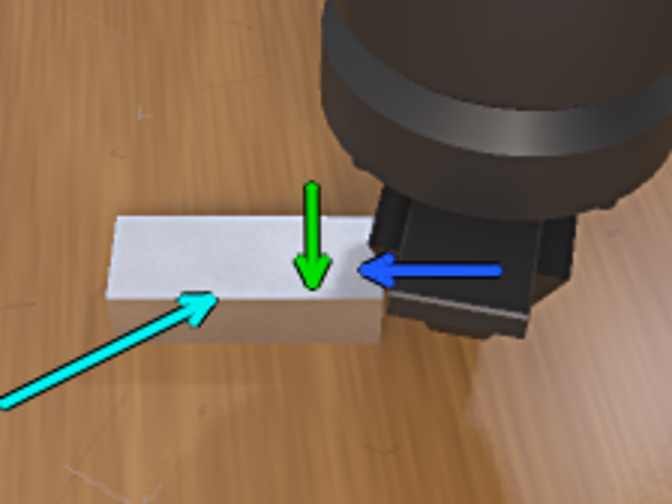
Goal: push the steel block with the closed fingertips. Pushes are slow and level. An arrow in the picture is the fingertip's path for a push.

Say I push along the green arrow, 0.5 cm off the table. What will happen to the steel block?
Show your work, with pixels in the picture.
The push goes from (311, 186) to (312, 283).
In the picture, it goes mostly down.
The center of mass is at (247, 279). Projected to the push's height, it's at (248, 288).
The push's line passes right of the center of mass.
Pushing down, right of the center of mass, turns it clockwise.
Answer: It slides, and turns clockwise by about 40° (seen from above).
